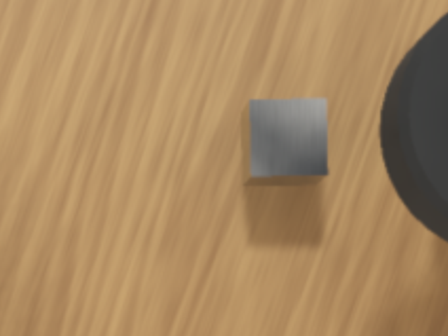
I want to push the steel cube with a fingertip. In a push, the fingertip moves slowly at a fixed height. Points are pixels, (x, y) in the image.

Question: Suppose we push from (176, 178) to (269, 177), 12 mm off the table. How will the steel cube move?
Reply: It slides, and turns counterclockwise by about 15° (seen from above).
